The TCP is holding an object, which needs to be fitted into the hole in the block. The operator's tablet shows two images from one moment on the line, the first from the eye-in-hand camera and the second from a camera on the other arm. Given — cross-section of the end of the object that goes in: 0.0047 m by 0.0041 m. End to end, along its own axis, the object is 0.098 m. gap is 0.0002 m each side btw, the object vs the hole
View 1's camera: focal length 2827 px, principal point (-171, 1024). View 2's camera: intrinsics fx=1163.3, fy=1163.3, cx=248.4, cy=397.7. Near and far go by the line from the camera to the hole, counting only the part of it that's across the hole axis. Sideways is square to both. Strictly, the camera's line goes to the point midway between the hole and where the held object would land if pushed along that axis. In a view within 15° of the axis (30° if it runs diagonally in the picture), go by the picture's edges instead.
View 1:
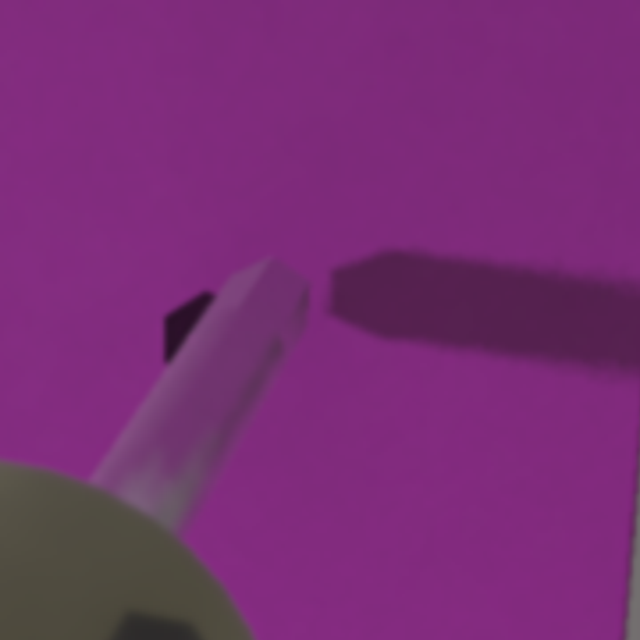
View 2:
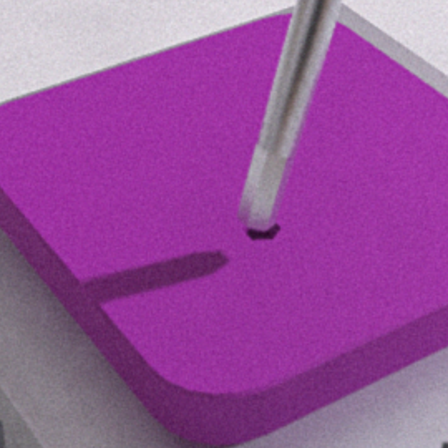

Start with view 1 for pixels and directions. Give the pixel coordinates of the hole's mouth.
(205, 337)
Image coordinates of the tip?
(270, 300)
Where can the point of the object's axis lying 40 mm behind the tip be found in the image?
(101, 568)
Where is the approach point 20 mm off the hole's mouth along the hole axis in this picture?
(262, 446)
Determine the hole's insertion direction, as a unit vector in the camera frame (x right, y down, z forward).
[-0.02, -0.47, 0.88]
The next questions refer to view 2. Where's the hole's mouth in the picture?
(261, 228)
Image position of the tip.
(254, 222)
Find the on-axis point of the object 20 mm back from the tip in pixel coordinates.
(300, 65)
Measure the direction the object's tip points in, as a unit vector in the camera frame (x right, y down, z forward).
[-0.25, 0.79, 0.56]
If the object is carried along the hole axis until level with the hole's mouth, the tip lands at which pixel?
(254, 248)
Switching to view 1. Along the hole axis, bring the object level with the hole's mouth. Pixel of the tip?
(258, 281)
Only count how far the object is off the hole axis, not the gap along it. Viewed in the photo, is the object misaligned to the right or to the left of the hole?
Right
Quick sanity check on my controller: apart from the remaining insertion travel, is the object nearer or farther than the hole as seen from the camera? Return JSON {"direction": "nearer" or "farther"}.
{"direction": "nearer"}
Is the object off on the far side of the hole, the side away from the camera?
No
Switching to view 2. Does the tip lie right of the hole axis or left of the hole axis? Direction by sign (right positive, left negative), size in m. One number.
-0.001
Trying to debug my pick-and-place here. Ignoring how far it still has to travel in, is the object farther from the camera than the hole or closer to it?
Closer
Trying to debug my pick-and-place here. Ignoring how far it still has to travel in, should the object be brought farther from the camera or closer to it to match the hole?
Farther
